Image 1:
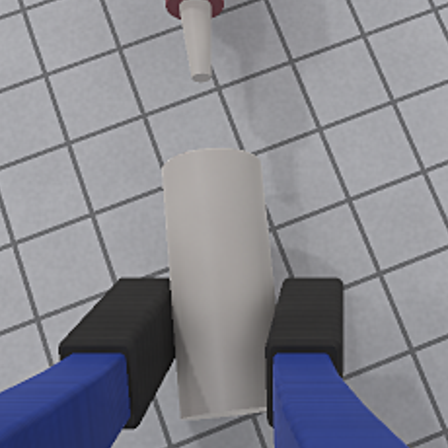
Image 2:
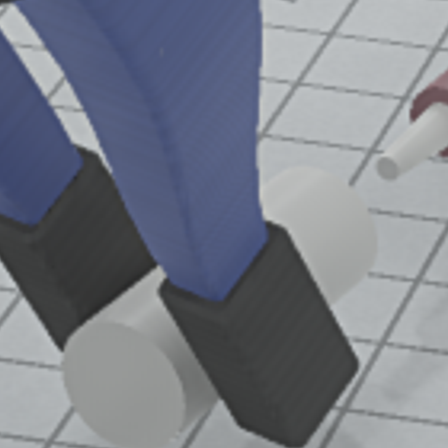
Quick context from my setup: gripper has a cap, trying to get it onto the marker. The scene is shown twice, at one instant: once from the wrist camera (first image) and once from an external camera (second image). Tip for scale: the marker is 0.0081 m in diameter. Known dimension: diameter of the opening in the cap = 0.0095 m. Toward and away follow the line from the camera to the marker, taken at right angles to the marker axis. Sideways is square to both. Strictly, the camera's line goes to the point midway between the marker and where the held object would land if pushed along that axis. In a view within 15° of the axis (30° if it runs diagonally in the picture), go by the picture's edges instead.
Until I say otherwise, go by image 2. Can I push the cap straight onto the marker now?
Yes. It's lined up and straight, so guide it straight on.
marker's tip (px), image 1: [201, 78]
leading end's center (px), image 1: [211, 165]
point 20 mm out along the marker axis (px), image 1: [215, 231]
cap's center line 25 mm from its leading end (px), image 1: [230, 370]
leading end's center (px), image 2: [320, 226]
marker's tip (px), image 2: [387, 168]
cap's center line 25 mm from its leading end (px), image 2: [156, 359]
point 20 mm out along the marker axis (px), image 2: [265, 267]
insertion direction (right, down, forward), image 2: [0.38, -0.33, 0.86]
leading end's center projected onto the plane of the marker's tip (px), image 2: [390, 170]
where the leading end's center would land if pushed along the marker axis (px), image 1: [204, 78]
